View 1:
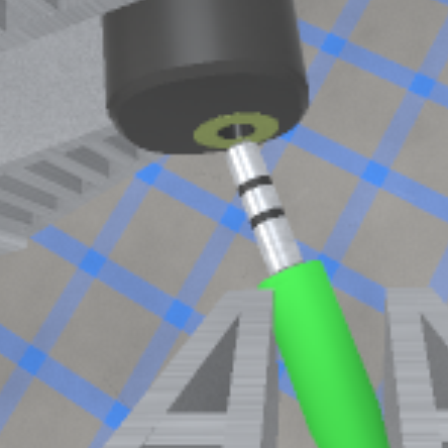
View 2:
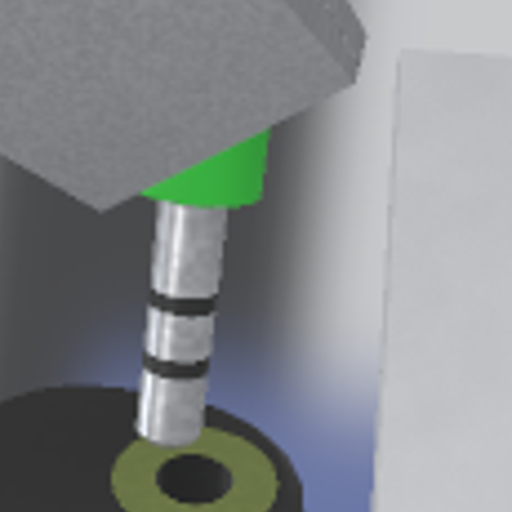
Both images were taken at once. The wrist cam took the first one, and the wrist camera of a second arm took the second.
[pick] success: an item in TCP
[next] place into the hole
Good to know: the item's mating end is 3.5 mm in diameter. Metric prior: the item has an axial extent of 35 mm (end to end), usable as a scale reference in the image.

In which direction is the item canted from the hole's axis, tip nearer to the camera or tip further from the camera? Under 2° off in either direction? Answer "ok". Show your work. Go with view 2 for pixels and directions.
Tip at [167, 438]
10 mm back along its center line: [186, 263]
If it were straight, that would be at [170, 280]
The difference has a component of 21.9 px further from the camera
At about 10.04 px/mm, that's 21.9 / 10.04 = 2.2 mm
Its rear end leans asin(2.2 / 10) = 13° that way, so its tip points nearer to the camera
=> nearer
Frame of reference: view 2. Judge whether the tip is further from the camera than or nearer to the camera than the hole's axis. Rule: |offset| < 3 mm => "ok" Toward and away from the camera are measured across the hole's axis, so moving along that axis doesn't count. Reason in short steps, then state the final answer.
View 2: tip at [167, 438], hole at [194, 479]
View 1: tip at [239, 146], hole at [236, 131]
Let g be the gap along the axis, d the offset away from view 2's camera, and s the offset to the right in view 2
s ≈ -1.5 mm
In view 2 it looks 2.1 mm out along the axis: 0.76 g + 0.65 d + 0.01 s = 2.1
In view 1 it looks 0.1 mm across the axis (right is positive): 0.97 d + 0.25 s = 0.1
Solving: g = 2.4 mm, d = 0.5 mm
=> ok
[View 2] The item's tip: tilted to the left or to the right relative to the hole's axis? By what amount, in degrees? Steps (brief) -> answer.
Tip at [167, 438]
10 mm back along its center line: [186, 263]
If it were straight, that would be at [170, 280]
The difference has a component of 15.1 px to the right
At about 19.68 px/mm, that's 15.1 / 19.68 = 0.8 mm
Its rear end leans asin(0.8 / 10) = 5° that way, so its tip points to the left
=> 5° left
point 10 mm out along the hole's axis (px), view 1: [247, 223]
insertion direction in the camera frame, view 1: [-0.15, -0.89, 0.43]
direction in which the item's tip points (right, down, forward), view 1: [-0.38, -0.85, 0.38]
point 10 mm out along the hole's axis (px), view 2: [199, 326]
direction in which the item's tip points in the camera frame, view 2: [-0.08, 0.95, 0.30]
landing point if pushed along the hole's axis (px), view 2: [166, 471]
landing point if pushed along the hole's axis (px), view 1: [236, 125]
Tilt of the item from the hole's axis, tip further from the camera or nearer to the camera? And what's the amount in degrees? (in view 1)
1° nearer
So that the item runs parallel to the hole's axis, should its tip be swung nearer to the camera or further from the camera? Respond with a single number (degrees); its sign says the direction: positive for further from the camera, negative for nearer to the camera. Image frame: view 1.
1
